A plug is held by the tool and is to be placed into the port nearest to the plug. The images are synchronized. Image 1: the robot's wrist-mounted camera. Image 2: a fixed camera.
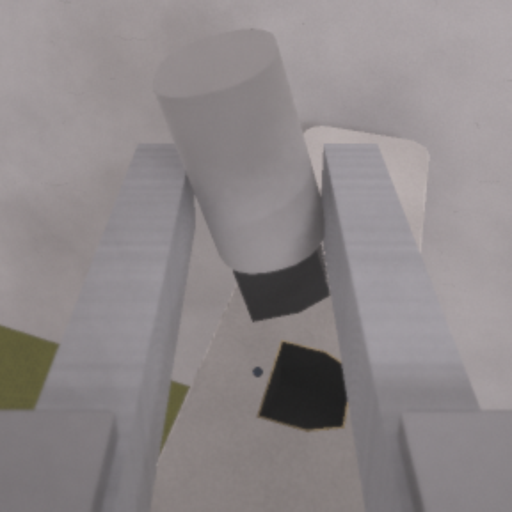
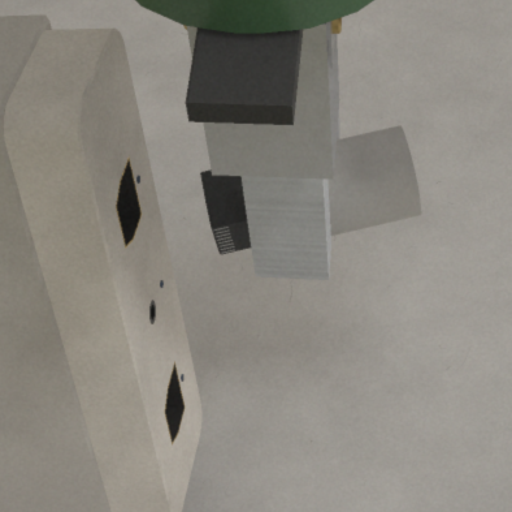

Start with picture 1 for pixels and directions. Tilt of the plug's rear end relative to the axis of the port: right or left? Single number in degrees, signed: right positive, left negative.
-15.9
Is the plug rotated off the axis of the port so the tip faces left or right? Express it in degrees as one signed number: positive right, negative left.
15.9
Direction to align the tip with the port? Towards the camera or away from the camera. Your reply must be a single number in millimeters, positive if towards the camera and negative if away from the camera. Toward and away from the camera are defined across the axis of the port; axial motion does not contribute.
9.8
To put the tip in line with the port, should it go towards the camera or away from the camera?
towards
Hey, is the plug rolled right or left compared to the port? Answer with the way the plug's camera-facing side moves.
right
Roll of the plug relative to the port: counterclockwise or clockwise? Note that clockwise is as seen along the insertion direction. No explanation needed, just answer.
counterclockwise
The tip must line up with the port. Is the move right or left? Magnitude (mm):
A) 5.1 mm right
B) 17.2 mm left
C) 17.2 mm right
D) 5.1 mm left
A
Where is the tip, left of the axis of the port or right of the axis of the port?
left
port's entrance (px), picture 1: (309, 386)
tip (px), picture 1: (289, 280)
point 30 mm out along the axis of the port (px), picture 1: (318, 273)
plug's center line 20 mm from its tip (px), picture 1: (263, 202)
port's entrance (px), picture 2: (128, 206)
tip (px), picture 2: (210, 216)
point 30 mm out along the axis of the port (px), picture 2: (252, 206)
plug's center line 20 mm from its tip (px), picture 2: (291, 198)
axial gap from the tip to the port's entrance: 17.6 mm
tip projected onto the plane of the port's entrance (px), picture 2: (140, 216)
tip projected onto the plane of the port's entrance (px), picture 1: (286, 342)
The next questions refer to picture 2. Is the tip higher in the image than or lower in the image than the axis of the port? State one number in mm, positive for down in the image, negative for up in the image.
2.4
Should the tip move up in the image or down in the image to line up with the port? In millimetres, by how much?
2.4 mm up
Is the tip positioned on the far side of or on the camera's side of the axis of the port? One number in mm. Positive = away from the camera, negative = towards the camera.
10.7
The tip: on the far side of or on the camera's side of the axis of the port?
far side
